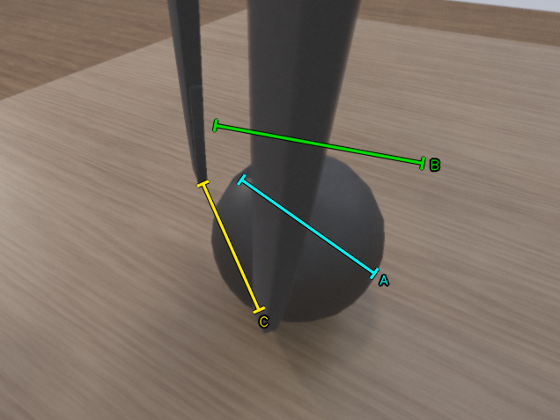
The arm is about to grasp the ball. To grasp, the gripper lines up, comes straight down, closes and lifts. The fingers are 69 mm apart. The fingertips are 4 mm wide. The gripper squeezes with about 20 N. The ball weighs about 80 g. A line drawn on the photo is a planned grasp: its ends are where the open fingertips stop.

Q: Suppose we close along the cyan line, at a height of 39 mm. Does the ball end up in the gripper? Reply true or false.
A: true
